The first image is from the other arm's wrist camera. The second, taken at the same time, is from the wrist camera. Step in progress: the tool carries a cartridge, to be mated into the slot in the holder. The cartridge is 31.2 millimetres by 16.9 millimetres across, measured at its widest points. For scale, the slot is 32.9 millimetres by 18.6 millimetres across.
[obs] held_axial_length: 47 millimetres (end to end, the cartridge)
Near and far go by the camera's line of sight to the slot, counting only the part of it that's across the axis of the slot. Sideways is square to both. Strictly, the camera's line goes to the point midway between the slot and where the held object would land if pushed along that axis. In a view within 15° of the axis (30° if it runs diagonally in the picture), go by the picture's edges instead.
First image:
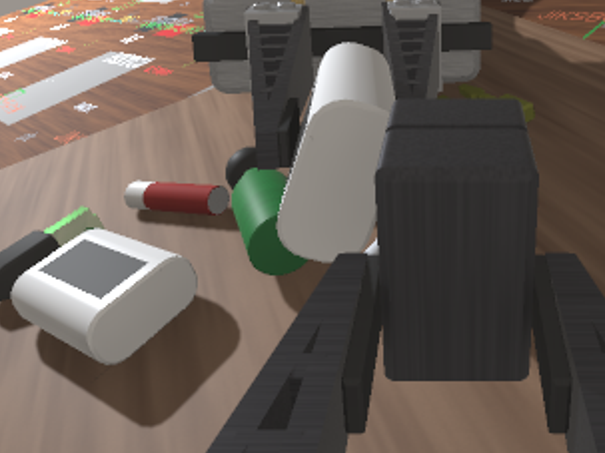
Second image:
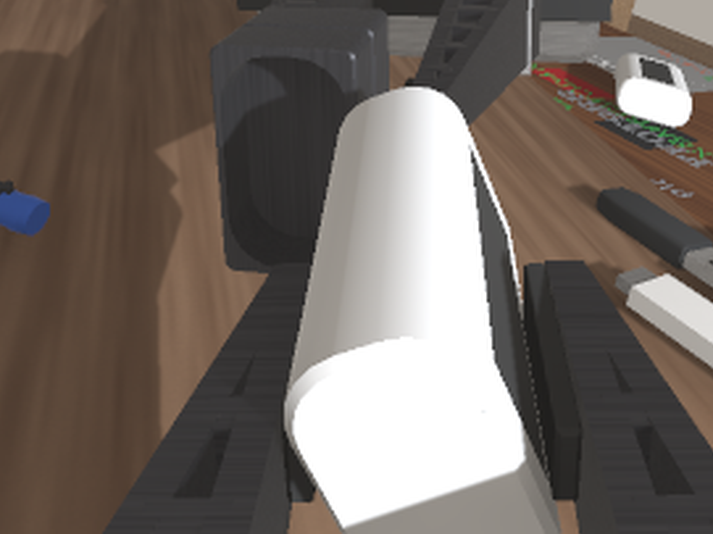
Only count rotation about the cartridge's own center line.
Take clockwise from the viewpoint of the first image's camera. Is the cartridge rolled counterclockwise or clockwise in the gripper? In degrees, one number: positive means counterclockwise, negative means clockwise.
-20.4
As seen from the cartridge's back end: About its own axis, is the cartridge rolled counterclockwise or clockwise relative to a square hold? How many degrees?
20.4° counterclockwise
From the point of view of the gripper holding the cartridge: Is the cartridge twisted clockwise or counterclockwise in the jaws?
Counterclockwise
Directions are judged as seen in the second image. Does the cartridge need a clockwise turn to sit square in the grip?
Yes
